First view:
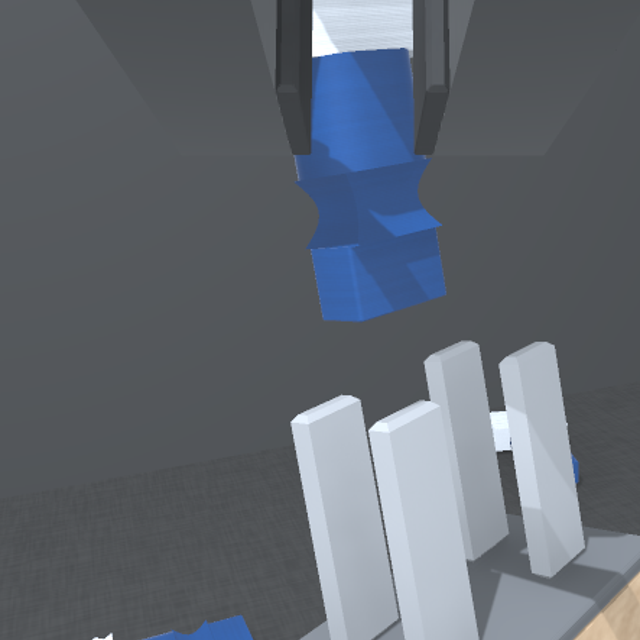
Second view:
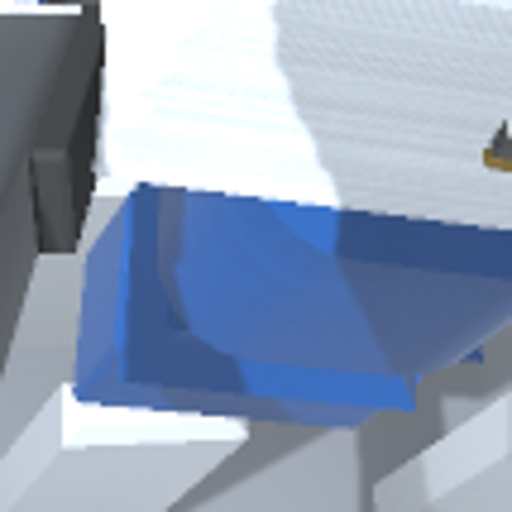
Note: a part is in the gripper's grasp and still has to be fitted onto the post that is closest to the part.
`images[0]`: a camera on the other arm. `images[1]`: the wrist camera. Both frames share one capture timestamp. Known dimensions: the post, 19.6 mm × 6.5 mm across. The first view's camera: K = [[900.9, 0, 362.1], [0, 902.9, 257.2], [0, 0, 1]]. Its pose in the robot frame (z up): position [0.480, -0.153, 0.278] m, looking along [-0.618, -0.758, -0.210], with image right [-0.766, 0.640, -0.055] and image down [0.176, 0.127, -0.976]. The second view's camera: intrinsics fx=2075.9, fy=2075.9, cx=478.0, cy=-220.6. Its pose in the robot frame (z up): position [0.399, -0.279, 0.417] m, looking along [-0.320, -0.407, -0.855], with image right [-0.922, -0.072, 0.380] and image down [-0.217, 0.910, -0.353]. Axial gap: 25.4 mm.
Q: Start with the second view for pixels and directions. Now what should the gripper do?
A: Turn the part 8° anticlockwise, as seen from its rear end. Then slide it straight on.
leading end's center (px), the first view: (385, 307)
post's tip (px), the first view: (403, 411)
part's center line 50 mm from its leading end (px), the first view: (350, 95)
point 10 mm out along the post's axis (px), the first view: (397, 370)
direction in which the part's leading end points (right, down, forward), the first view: [0.17, 0.98, 0.10]
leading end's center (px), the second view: (223, 339)
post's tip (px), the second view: (159, 407)
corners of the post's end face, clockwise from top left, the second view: (80, 394), (234, 388), (236, 419), (82, 426)
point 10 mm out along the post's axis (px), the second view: (183, 382)
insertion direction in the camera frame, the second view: [-0.36, 0.49, 0.79]
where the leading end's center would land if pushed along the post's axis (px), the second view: (158, 407)
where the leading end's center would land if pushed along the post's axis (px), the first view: (403, 411)
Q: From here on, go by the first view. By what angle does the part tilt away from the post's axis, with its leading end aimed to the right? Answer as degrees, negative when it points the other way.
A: 0
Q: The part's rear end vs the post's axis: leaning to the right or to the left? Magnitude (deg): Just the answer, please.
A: 0°
